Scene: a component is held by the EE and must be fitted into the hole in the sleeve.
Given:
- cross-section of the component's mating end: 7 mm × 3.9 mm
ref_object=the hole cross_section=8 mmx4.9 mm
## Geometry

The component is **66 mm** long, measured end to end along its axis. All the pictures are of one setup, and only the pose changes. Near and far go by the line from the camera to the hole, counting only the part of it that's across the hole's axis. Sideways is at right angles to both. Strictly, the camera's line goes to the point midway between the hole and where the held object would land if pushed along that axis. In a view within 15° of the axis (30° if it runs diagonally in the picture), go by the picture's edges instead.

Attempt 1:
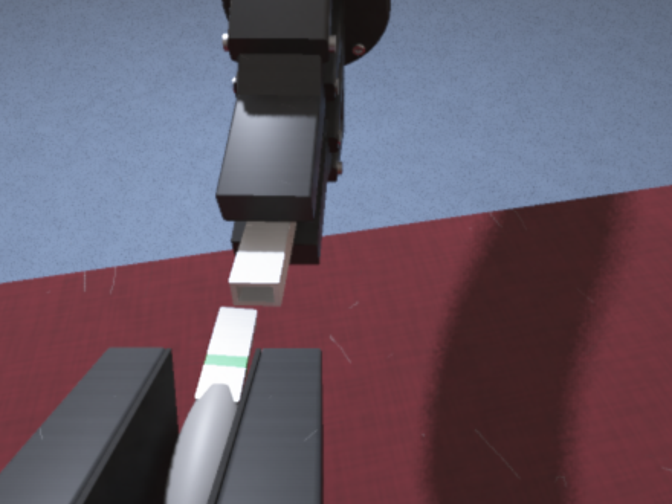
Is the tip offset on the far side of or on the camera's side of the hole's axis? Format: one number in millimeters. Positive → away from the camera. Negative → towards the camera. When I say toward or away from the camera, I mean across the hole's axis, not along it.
-5.0
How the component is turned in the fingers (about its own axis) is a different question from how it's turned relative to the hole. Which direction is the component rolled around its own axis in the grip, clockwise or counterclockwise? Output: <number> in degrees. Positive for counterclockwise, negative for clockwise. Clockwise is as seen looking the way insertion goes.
-6
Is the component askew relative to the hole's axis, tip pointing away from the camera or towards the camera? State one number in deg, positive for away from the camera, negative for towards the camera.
3
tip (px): (239, 315)
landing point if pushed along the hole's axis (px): (249, 276)

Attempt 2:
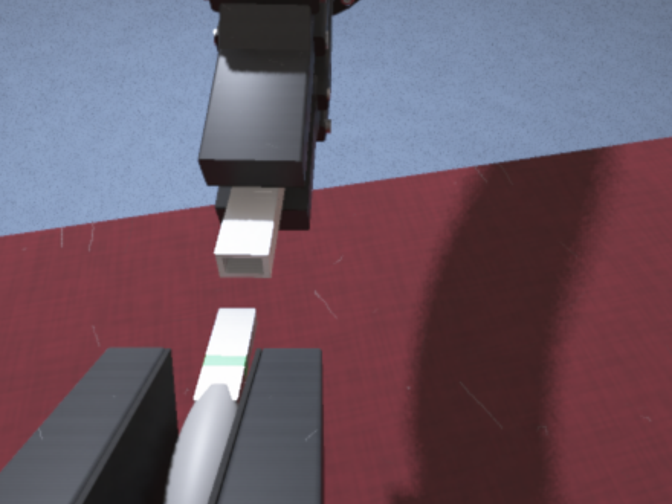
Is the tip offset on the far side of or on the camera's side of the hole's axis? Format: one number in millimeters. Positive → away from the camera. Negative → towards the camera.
4.7
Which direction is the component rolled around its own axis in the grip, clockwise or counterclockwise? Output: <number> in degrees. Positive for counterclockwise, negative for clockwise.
0
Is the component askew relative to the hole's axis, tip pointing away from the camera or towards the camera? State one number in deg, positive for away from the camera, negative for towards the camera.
8
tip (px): (238, 315)
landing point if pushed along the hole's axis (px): (245, 280)

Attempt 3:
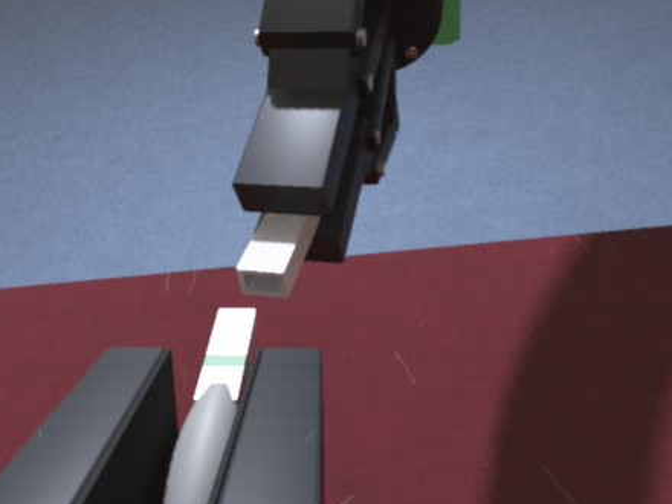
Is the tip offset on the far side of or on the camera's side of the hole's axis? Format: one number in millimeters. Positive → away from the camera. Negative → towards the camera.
-1.5
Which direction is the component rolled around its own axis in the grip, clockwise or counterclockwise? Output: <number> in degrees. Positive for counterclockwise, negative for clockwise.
0
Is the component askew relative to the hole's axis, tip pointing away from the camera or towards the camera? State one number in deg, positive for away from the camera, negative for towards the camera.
6
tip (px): (238, 315)
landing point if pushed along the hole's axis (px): (257, 276)

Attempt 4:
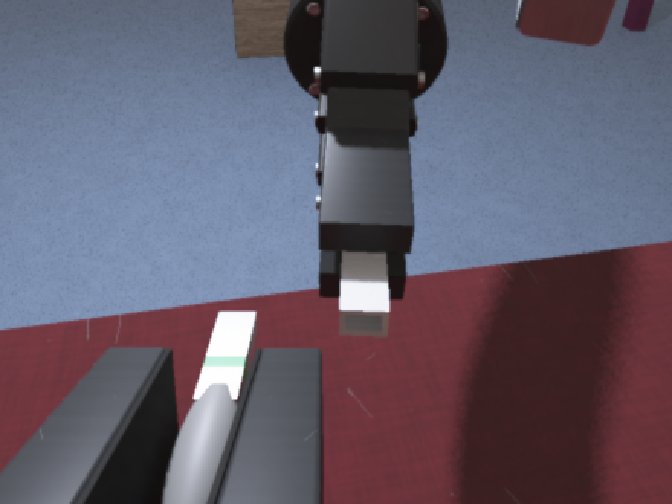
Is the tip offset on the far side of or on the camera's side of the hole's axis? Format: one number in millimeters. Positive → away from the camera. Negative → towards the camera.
-4.2
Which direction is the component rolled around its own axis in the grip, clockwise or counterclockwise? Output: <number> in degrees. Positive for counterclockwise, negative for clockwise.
0
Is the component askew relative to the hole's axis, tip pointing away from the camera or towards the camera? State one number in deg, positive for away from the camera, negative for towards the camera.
0
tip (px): (238, 318)
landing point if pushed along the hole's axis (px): (244, 296)

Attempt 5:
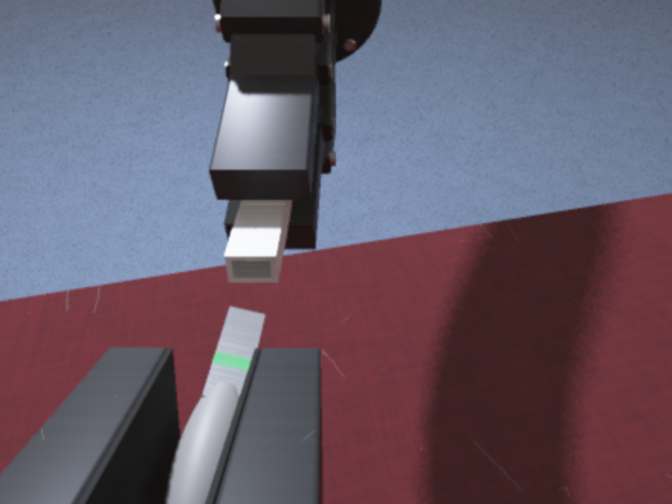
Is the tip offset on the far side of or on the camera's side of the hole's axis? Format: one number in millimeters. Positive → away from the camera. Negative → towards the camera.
3.3
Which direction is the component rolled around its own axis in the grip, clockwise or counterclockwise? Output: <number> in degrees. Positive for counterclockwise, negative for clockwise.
-17
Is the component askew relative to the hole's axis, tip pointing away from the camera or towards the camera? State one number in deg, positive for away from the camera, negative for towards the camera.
1
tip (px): (245, 316)
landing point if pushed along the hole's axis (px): (253, 282)

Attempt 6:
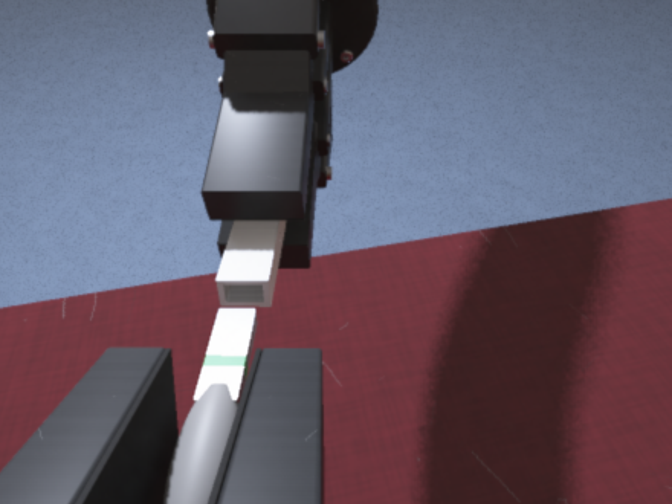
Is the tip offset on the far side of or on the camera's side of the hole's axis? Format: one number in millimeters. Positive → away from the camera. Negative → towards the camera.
0.0
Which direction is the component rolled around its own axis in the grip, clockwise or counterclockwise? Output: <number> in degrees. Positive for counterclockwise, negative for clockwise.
0
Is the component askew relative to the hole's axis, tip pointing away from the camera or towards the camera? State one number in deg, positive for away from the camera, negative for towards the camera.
0
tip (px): (238, 315)
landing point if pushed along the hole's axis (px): (244, 293)

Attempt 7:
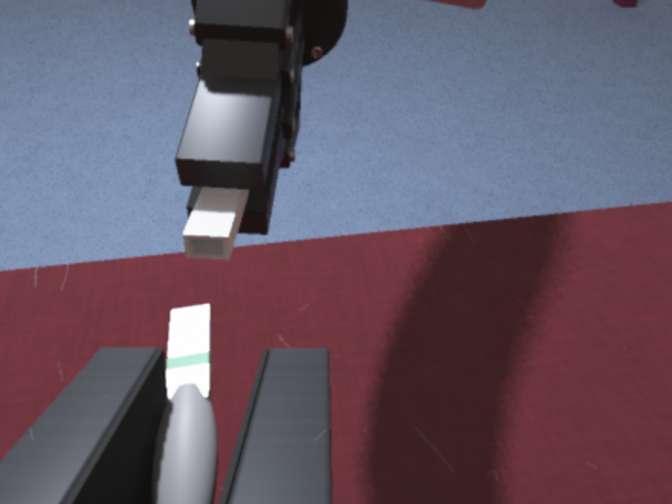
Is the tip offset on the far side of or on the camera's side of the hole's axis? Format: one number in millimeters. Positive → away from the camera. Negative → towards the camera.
-6.7
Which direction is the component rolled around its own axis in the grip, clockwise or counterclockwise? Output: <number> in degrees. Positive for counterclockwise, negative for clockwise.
0
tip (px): (192, 313)
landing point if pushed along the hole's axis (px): (220, 228)
